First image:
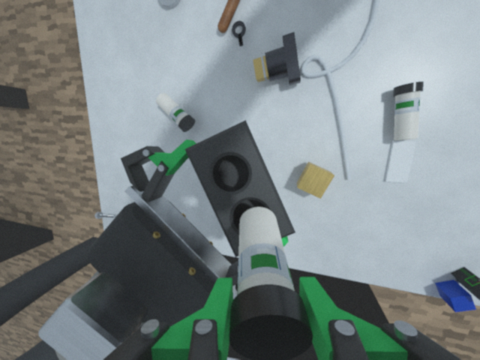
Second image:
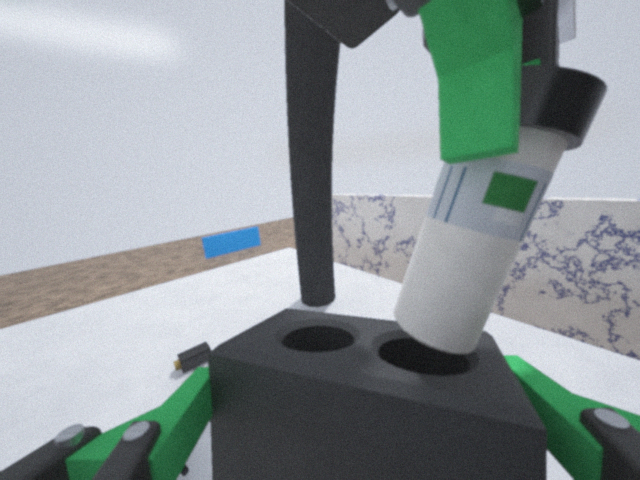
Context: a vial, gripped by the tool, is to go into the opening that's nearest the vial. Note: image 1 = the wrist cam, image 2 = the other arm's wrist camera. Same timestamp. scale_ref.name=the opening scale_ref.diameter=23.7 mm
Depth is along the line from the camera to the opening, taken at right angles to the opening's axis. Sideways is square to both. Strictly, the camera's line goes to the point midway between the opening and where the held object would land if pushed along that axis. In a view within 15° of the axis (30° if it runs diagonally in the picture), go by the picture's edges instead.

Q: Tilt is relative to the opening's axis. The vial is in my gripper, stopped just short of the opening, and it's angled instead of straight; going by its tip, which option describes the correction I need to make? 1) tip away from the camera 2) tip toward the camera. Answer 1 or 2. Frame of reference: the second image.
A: 2
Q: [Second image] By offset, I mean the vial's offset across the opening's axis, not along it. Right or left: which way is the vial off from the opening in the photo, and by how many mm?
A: Right, 2.6 mm
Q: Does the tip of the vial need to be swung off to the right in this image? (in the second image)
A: Yes.
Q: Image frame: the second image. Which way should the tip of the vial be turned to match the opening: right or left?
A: Right
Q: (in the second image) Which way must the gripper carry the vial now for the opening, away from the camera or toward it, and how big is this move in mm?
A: Toward the camera, 3.8 mm.
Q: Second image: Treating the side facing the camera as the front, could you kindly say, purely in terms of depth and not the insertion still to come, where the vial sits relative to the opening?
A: Behind it
